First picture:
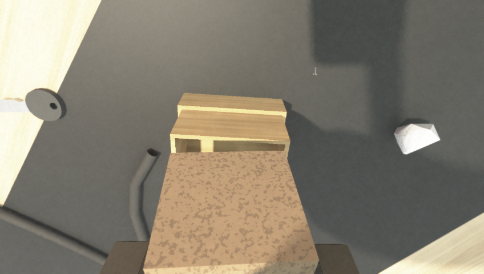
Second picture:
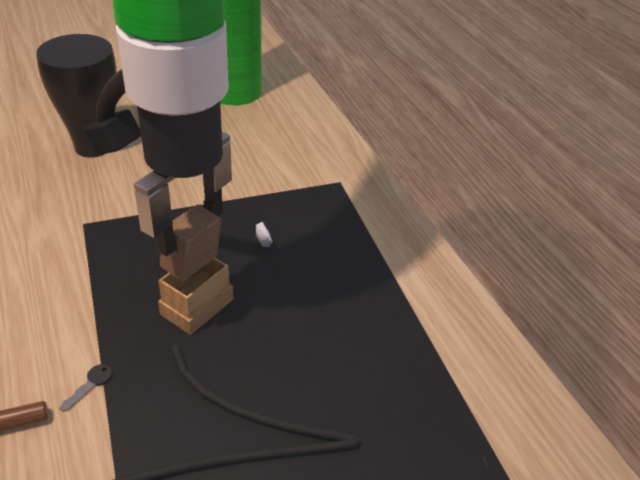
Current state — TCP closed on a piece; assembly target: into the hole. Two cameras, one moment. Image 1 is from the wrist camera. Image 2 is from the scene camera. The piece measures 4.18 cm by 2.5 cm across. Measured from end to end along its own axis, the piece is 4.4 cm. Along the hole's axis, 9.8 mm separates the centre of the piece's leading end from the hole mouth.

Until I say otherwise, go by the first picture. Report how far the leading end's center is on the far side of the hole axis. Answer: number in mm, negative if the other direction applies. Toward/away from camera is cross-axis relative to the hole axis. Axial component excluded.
-5

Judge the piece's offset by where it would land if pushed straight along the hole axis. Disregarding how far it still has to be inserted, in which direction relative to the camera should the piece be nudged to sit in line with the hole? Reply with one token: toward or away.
away

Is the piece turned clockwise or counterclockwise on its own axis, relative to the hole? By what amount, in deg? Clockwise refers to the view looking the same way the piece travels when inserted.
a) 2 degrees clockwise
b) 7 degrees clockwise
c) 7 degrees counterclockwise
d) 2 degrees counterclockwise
d

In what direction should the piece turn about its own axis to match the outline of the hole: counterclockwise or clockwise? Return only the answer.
Clockwise

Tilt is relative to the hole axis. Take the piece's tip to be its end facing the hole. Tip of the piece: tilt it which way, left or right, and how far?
4° to the right

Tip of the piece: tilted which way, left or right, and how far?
4° to the left

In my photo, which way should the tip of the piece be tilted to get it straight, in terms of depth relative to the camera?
Away from the camera

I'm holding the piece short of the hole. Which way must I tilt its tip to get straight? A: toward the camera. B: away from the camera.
B
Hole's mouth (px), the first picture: (228, 169)
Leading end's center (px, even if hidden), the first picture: (228, 174)
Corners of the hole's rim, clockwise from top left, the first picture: (174, 138), (285, 144), (276, 196), (178, 191)
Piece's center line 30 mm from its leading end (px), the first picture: (230, 243)
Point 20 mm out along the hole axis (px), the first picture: (226, 201)
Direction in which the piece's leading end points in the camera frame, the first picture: [-0.07, -0.59, 0.81]
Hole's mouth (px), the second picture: (194, 272)
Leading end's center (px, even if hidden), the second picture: (188, 261)
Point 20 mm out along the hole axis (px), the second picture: (192, 255)
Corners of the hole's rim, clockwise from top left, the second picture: (161, 280), (200, 251), (225, 265), (186, 296)
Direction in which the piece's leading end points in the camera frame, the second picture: [-0.18, 0.73, 0.66]
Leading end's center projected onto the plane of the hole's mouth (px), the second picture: (189, 270)
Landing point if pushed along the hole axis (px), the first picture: (229, 160)
